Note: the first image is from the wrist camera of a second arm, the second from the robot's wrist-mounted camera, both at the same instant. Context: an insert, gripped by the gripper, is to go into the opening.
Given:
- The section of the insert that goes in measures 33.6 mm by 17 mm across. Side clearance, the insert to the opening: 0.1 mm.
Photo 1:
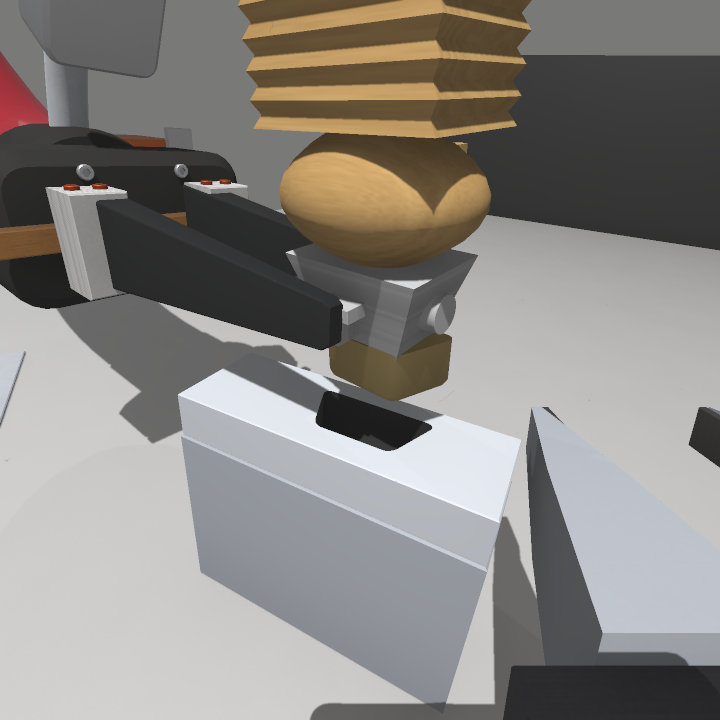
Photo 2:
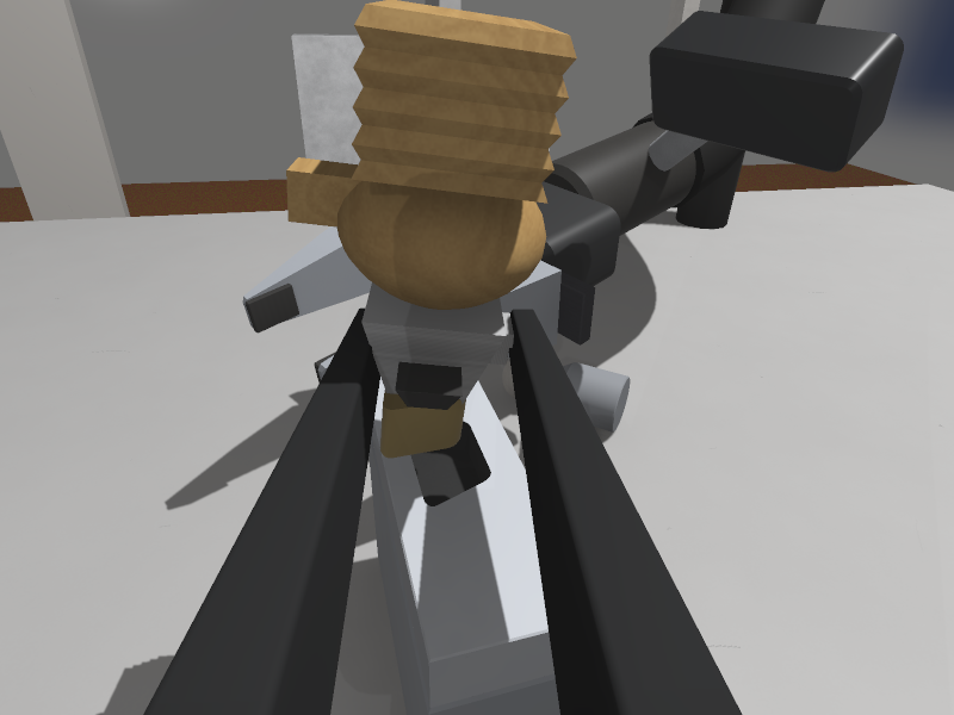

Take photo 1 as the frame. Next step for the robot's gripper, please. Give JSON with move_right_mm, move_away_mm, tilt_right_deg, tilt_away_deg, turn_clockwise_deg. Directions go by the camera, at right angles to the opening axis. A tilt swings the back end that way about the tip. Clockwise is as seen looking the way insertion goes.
{"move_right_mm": -2.4, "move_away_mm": -5.0, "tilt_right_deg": 5, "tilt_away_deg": 4, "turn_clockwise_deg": -14}
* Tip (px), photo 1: (379, 373)
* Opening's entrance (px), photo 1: (365, 421)
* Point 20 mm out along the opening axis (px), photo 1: (371, 356)
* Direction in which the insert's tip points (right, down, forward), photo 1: [0.02, 0.85, 0.52]
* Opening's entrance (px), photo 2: (446, 452)
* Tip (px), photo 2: (422, 413)
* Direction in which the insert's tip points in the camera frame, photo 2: [-0.13, 0.84, 0.52]
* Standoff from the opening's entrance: 12.5 mm
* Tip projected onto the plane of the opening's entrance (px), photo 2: (423, 455)
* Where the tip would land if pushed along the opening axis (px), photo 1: (374, 412)
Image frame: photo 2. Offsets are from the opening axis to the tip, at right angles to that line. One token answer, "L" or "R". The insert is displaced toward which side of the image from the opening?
L
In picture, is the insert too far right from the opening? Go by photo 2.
No
